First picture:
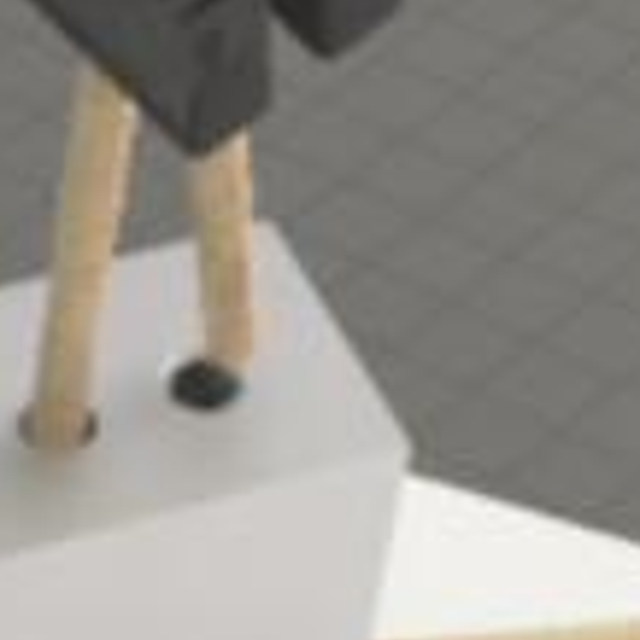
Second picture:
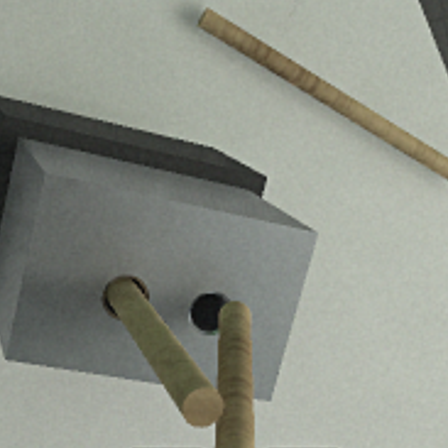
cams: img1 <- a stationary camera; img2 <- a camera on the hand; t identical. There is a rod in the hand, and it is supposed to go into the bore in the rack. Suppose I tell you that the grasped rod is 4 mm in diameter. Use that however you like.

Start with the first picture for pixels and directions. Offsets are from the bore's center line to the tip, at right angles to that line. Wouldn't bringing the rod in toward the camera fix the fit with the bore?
Yes
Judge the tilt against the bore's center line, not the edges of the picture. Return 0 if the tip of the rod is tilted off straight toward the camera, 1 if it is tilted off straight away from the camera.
1
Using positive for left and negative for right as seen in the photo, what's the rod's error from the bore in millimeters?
-2 mm
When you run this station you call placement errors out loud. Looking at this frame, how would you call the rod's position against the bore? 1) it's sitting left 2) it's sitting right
2
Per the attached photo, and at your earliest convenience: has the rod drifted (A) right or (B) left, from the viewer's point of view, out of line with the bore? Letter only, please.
A
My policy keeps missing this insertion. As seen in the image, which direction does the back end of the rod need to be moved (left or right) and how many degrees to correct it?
Right, 7 degrees
